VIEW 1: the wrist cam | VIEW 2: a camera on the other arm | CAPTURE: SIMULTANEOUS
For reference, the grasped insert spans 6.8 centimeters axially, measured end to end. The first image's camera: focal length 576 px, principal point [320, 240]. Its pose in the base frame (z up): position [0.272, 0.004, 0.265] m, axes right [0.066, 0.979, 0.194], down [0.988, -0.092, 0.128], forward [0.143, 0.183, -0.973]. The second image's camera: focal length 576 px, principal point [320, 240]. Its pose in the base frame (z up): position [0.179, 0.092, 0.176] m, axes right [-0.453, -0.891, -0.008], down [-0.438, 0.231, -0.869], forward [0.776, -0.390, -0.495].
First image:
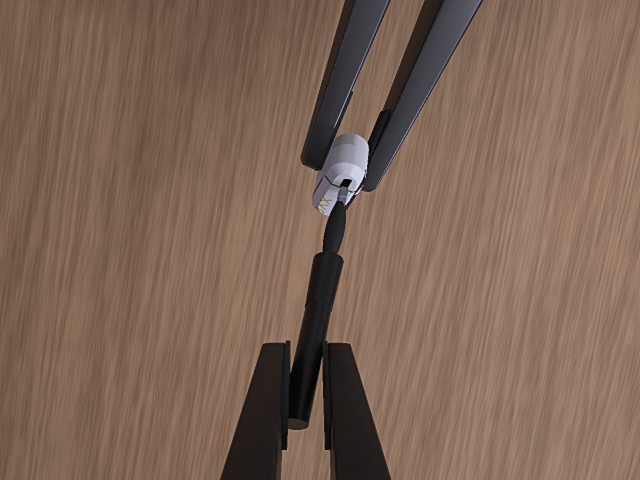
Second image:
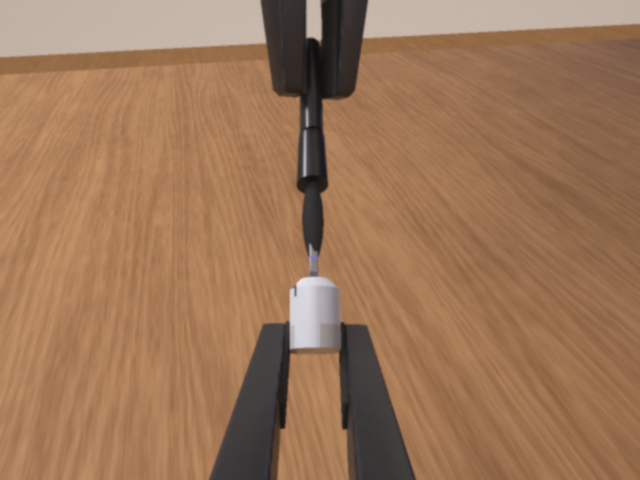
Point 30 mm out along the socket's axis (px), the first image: [333, 262]
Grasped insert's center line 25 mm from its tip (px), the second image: [312, 182]
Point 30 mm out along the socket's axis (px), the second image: [313, 160]
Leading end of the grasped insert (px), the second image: [313, 274]
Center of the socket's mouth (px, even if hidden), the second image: [314, 279]
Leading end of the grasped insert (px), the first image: [343, 190]
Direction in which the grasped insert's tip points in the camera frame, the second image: [0.02, 0.91, -0.42]
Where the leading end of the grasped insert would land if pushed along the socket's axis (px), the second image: [313, 280]
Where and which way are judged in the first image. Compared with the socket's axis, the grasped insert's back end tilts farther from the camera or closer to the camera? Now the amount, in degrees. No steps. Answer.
9 degrees farther
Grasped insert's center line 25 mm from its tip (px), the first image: [327, 263]
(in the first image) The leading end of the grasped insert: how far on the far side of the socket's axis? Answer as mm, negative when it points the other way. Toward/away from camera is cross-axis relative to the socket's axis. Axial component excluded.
1.2
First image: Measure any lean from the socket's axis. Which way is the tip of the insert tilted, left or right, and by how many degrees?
Right, 3 degrees
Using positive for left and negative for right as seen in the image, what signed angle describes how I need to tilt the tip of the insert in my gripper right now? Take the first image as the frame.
3°
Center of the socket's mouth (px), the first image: [345, 183]
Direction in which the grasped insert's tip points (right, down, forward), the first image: [0.19, -0.83, 0.53]
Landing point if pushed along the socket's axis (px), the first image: [343, 186]
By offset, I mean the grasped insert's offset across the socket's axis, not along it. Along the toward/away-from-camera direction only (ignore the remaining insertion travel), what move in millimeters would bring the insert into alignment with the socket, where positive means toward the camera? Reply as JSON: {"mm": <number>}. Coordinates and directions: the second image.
{"mm": 1.2}
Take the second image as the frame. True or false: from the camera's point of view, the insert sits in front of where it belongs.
False
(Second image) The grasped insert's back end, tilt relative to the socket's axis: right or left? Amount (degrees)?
0 degrees
